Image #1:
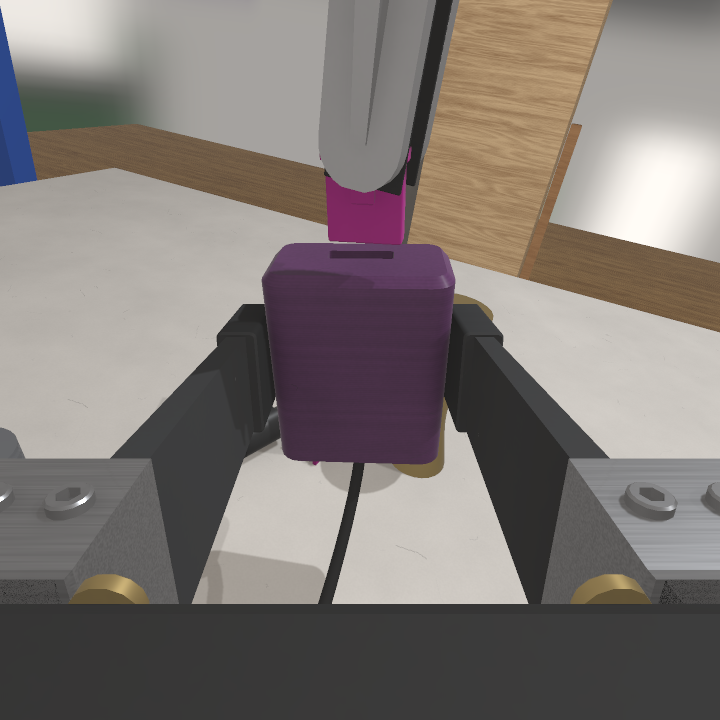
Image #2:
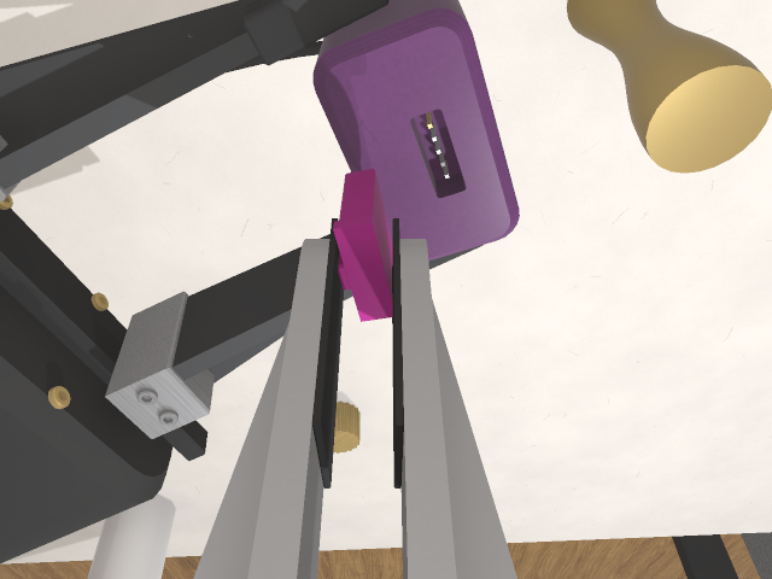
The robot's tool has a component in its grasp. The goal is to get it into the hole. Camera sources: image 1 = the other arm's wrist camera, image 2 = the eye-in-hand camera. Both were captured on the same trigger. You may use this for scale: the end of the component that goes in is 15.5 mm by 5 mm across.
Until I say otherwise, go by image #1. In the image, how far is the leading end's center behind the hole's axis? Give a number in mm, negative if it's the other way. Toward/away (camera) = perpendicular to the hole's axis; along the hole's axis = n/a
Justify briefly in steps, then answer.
Image #1: leading end at [366, 239], hole at [361, 254]
Image #2: leading end at [370, 211], hole at [439, 155]
Let g be the gap along the axis, d the offset away from image #1's camera, and s the offset to the right in image #1
s ≈ 1.2 mm
In image #1 it looks 3.0 mm out along the axis: 0.94 g + 0.33 d = 3.0
In image #2 it looks -12.9 mm across the axis (right is positive): 0.98 d + 0.2 s = -12.9
Solving: g = 7.9 mm, d = -13.4 mm
So: -13.4

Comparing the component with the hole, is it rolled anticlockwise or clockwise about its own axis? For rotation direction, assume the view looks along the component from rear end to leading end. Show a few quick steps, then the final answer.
Across its leading end, its midline runs from [330, 237] to [402, 241]
Matched to the hole, that would run from [329, 239] to [403, 240]
So it's rolled about 9° clockwise
So: Clockwise

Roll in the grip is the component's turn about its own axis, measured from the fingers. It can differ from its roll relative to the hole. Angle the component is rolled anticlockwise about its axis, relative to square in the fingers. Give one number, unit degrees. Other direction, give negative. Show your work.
Across its leading end, its midline runs from [330, 237] to [402, 241]
Square in the fingers, that would run from [333, 235] to [401, 244]
So it's rolled about 11° anticlockwise
So: 11

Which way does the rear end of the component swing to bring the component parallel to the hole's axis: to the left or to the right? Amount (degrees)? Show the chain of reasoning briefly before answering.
Leading end at [366, 239]
10 mm back along its center line: [366, 191]
If it were straight, that would be at [366, 190]
The difference has a component of 0.2 px to the left
At about 4.98 px/mm, that's 0.2 / 4.98 = 0.0 mm
Its rear end leans asin(0.0 / 10) = 0° that way
So: 0°
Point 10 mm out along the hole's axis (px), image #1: [360, 213]
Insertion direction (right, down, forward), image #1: [0.01, 0.85, 0.52]
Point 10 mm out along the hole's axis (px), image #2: [443, 183]
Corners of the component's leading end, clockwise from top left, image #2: [344, 172], [374, 167], [393, 246], [365, 251]
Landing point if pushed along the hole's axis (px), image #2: [371, 189]
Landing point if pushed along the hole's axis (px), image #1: [366, 275]
